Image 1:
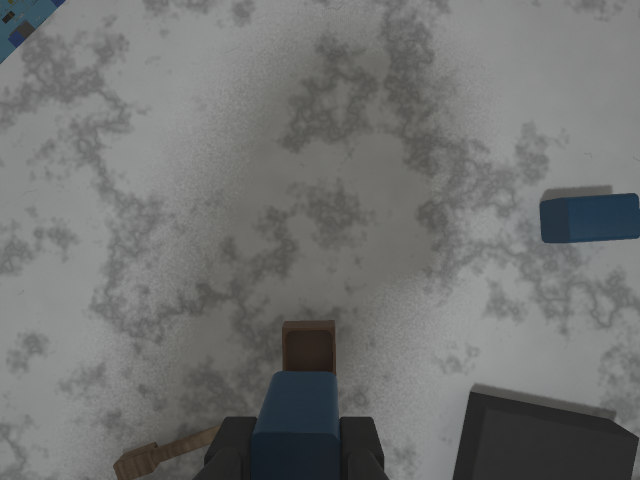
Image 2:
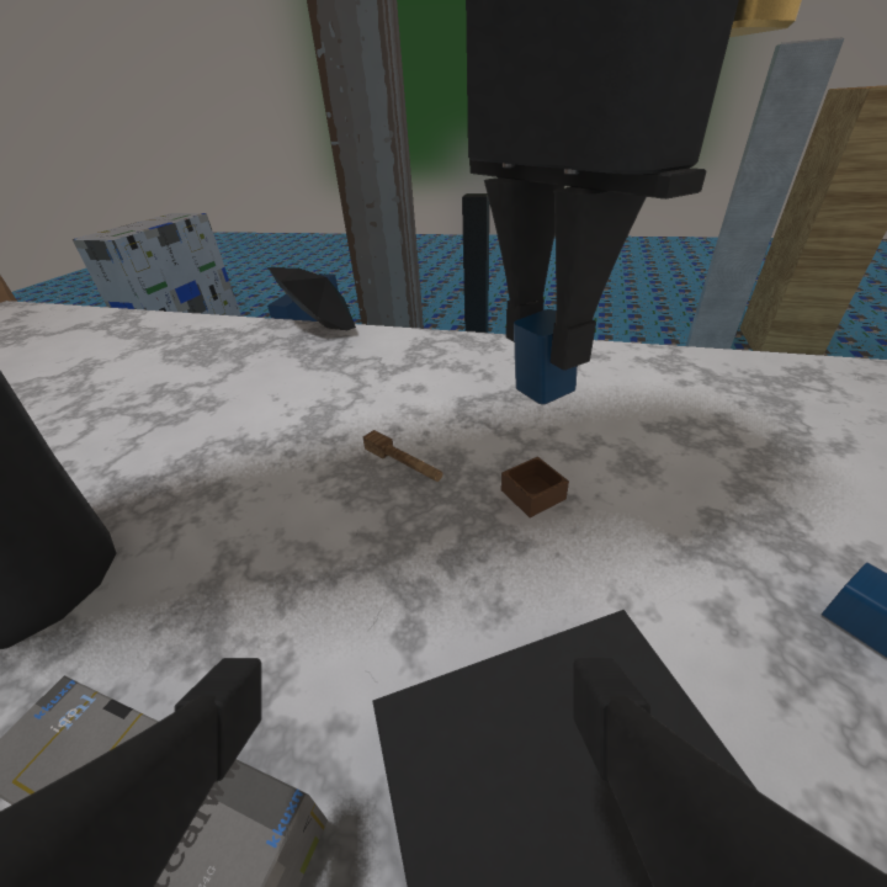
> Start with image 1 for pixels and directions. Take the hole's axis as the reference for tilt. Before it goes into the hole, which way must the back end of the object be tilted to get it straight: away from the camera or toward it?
The back end must be tilted 4° toward the camera.
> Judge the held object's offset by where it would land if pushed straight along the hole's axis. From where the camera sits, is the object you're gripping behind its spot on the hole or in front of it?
In front
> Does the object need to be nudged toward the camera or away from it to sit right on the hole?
Away from it
